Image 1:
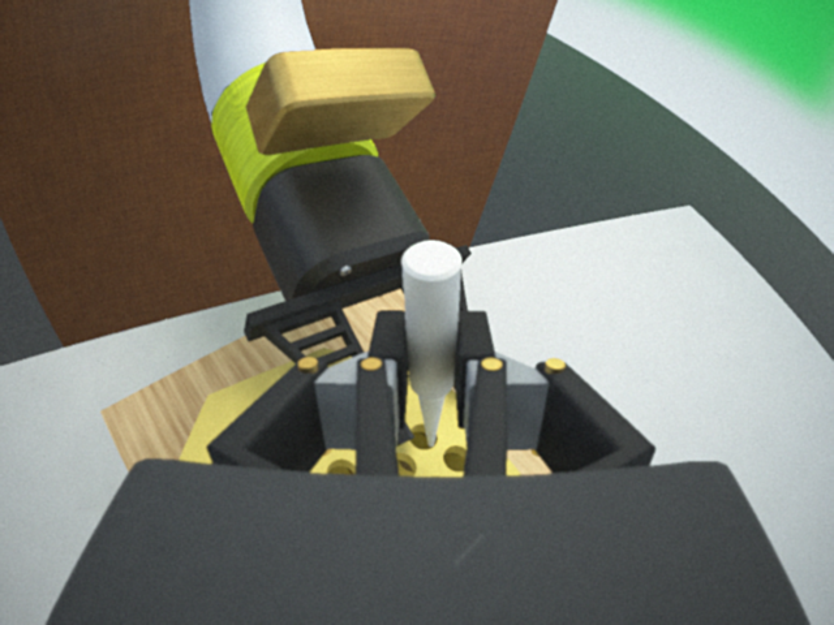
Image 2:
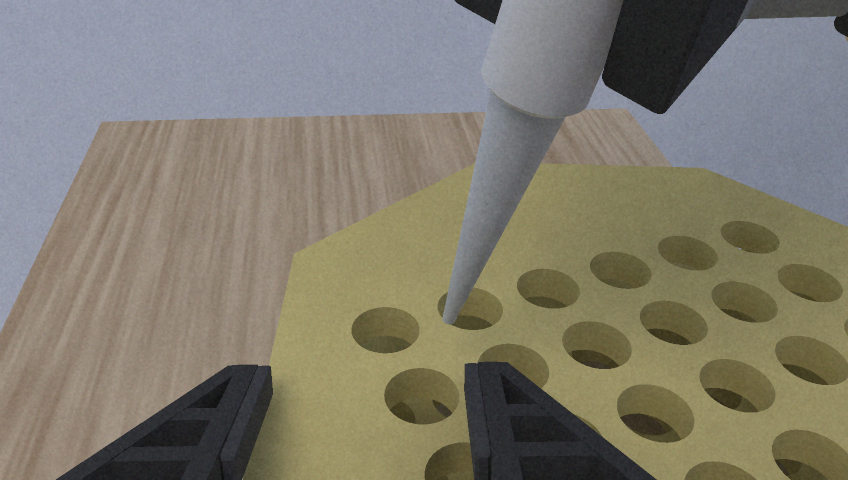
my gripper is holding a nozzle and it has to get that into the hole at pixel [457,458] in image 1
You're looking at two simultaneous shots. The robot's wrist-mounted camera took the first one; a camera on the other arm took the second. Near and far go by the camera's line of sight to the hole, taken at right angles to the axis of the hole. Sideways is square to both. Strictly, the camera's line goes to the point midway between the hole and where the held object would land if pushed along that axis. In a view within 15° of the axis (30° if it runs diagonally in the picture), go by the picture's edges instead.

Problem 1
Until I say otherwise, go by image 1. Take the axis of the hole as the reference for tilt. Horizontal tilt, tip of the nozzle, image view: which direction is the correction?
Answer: Left

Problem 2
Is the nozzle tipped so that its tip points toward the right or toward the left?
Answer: Its tip points toward the right.

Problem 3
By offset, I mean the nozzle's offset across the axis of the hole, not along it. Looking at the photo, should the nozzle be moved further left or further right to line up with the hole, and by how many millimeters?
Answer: Further right, 12.3 mm

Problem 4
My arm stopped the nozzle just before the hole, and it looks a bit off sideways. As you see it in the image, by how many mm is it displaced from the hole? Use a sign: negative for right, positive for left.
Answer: +12.3 mm

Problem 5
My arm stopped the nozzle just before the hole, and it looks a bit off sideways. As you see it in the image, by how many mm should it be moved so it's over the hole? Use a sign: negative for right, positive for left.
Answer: -12.3 mm
